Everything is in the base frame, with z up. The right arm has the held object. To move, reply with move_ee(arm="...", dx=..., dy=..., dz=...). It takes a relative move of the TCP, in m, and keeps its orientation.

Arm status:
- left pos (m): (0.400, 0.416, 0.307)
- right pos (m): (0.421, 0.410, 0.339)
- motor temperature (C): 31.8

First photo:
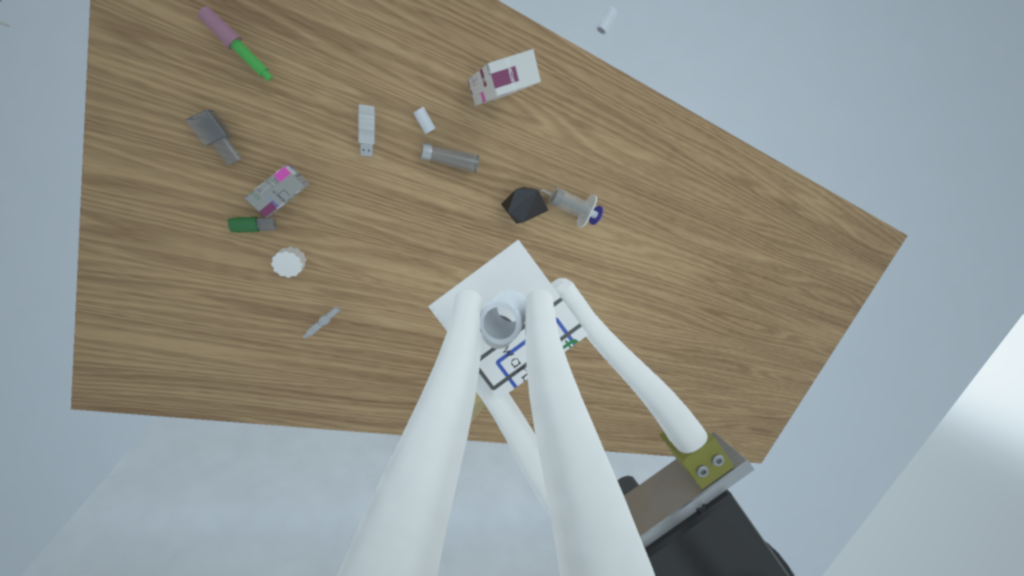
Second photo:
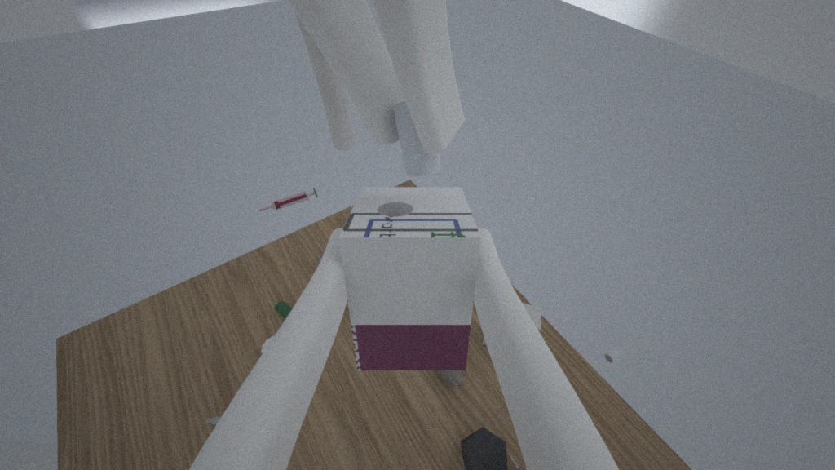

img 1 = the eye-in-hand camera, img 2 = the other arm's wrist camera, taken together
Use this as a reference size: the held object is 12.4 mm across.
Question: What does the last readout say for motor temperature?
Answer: 31.8 C
